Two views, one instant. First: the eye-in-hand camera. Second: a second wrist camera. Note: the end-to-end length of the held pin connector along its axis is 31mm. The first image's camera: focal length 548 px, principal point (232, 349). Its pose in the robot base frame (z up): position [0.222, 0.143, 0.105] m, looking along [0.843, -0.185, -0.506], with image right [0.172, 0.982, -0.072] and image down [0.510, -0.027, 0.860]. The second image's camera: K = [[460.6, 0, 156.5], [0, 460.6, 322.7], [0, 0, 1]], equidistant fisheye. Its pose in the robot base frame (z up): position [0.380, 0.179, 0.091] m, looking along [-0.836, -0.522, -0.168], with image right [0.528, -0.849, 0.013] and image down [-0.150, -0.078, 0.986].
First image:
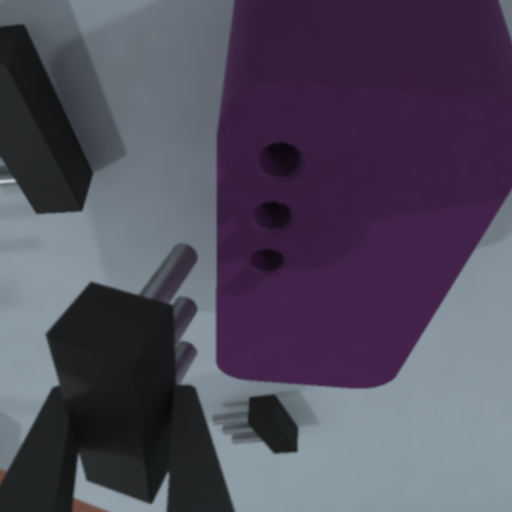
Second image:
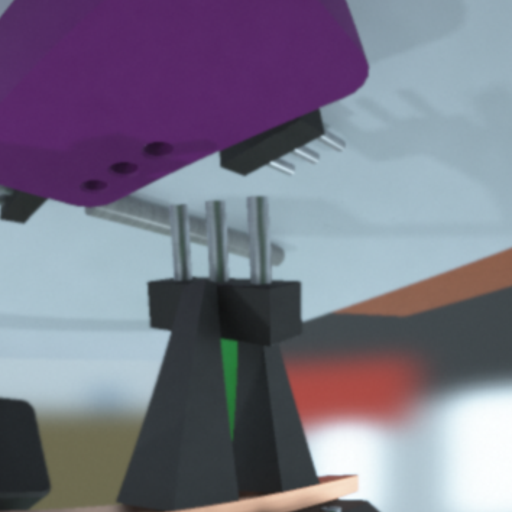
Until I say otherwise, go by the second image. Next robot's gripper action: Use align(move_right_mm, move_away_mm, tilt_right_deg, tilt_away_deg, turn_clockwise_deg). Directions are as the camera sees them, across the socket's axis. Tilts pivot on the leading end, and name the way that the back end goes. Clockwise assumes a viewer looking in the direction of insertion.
align(-21.3, 0.4, -2, -21, 2)

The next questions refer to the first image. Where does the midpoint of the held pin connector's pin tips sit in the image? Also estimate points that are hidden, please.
(186, 306)

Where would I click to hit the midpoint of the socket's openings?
(272, 218)

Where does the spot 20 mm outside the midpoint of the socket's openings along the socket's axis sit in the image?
(268, 314)

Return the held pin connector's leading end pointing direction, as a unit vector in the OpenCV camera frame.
[0.34, -0.67, 0.66]

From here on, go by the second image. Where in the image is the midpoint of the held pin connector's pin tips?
(215, 200)

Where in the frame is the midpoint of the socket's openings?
(124, 170)

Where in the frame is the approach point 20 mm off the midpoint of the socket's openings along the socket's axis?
(123, 247)

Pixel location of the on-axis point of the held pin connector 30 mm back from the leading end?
(221, 327)

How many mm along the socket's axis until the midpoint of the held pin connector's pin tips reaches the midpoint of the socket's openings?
9.0 mm

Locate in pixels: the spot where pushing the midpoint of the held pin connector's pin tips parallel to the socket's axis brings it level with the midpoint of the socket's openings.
(212, 167)

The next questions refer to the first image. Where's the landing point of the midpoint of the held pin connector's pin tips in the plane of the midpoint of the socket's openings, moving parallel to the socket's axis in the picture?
(191, 268)
